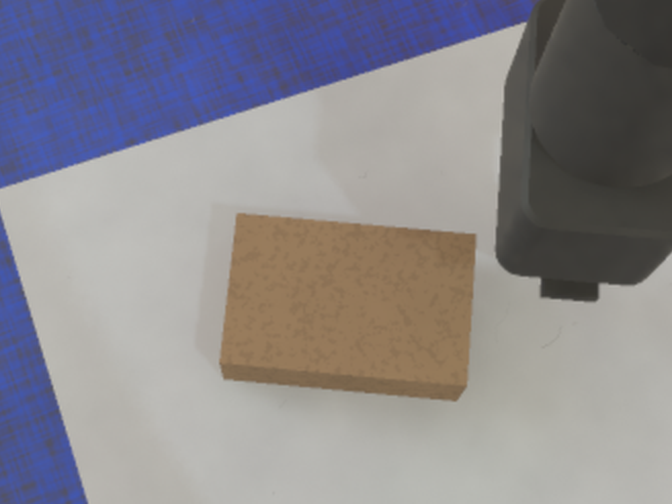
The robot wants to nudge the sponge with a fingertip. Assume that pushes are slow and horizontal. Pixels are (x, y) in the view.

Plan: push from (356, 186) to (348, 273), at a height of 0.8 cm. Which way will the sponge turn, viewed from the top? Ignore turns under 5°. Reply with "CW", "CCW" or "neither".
neither
